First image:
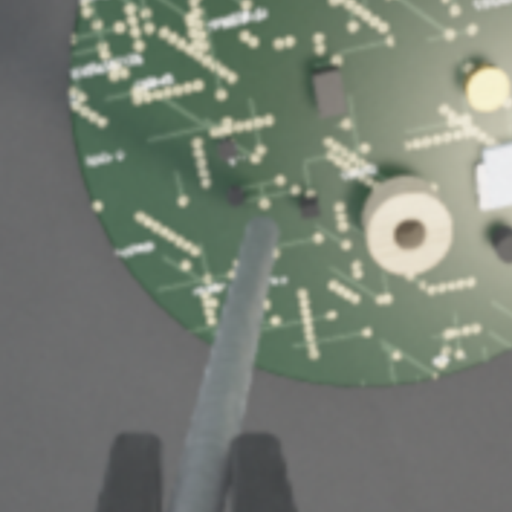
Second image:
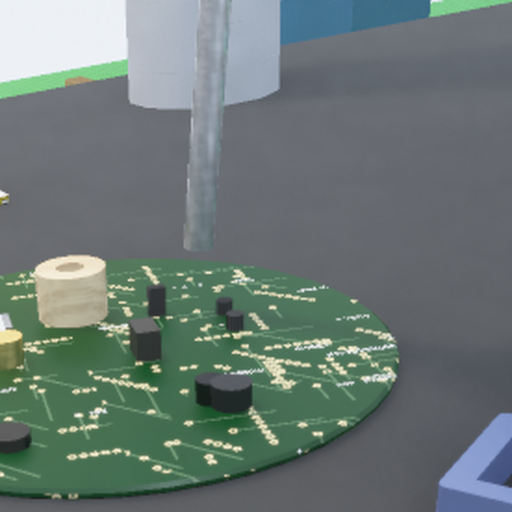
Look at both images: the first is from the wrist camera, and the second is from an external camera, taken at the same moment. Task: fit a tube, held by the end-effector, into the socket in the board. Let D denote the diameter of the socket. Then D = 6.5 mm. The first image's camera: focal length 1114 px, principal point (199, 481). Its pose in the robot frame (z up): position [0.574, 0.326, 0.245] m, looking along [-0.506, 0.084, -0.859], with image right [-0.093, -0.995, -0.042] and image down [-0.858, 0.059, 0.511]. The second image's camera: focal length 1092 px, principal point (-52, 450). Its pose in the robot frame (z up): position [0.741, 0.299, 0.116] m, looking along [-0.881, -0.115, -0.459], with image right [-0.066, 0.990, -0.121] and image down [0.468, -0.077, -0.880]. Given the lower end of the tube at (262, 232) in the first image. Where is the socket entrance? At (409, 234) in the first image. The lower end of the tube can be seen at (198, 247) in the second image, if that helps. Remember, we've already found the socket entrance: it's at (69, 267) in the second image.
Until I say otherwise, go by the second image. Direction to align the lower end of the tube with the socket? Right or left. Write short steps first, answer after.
Tip at (198, 247), socket at (69, 267)
Gap along the axis ≈ 3.0 mm
Pushed straight in, it lands at (198, 260)
Its miss has a component of 128.8 px right
Scale that way ≈ 4.57 px/mm
Offset = 128.8 / 4.57 = 28.2 mm
=> Left
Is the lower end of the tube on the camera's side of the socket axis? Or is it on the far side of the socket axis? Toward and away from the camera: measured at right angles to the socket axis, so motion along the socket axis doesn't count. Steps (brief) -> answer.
The second image: tip at (198, 247), socket at (69, 267)
The first image: tip at (262, 232), socket at (409, 234)
Let g be the gap along the axis, d the offset away from the second image's camera, and s the offset to the right in the second image
s ≈ 28.2 mm
In the second image it looks 1.8 mm out along the axis: 0.95 g + 0.32 d - 0.02 s = 1.8
In the first image it looks -10.9 mm out along the axis: 0.34 g + 0.86 d - 0.37 s = -10.9
Solving: g = 3.1 mm, d = -1.8 mm
=> Camera's side
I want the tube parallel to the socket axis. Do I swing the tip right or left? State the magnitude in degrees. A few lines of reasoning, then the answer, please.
Tip at (198, 247)
30 mm back along its center line: (207, 105)
If it were straight, that would be at (195, 105)
The difference has a component of 12.0 px right
At about 5.02 px/mm, that's 12.0 / 5.02 = 2.4 mm
Its tail end leans asin(2.4 / 30) = 5° that way, so its tip points left
=> Right, 5°
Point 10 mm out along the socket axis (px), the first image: (416, 251)
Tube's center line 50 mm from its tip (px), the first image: (237, 335)
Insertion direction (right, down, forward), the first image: [0.04, -0.51, 0.86]
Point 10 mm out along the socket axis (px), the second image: (66, 223)
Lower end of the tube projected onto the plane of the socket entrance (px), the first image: (261, 227)
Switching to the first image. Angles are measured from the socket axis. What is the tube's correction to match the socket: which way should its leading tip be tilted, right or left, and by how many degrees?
Left, 4 degrees
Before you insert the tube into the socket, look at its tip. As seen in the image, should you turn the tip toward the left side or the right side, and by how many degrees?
The left side, 4 degrees
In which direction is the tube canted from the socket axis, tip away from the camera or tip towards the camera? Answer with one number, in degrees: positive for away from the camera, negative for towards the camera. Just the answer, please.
1
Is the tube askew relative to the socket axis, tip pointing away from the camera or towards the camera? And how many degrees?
Away, 1°
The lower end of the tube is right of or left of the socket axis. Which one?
Left
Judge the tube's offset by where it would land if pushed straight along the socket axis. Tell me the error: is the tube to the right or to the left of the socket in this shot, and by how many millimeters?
To the left, 27.1 millimeters
